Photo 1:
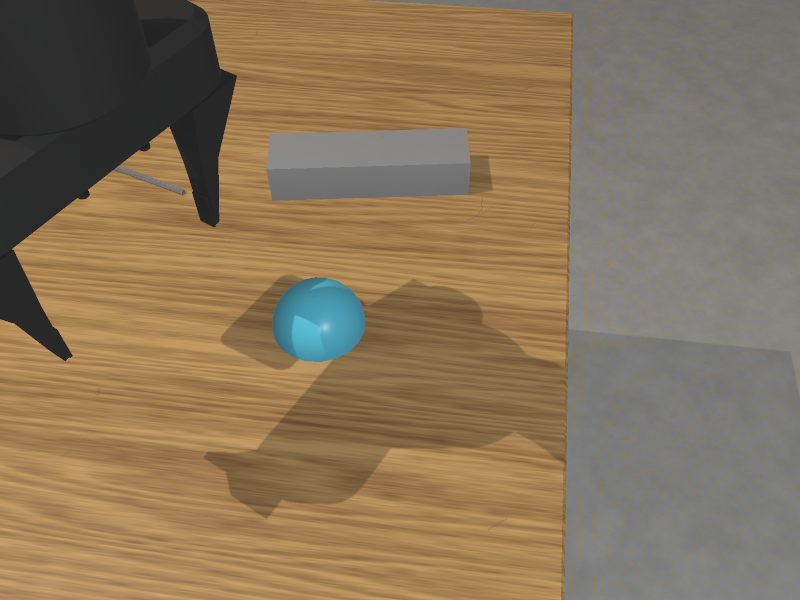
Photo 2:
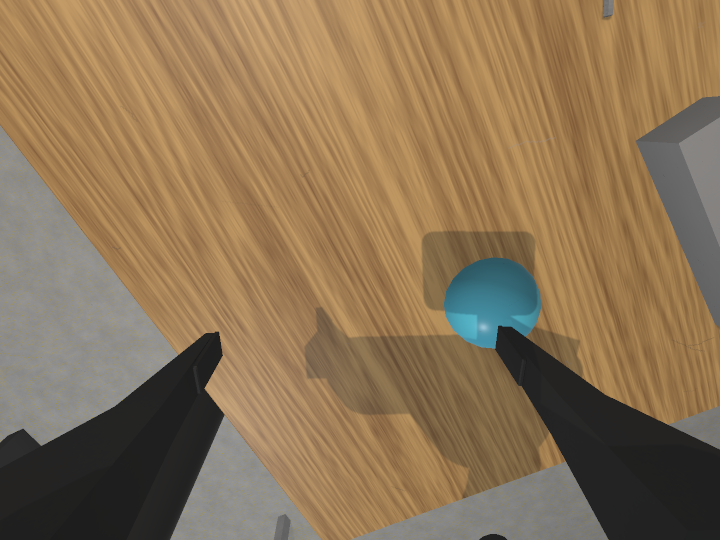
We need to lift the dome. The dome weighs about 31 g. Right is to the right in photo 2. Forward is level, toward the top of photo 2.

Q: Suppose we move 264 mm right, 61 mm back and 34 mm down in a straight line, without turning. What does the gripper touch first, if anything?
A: Nothing
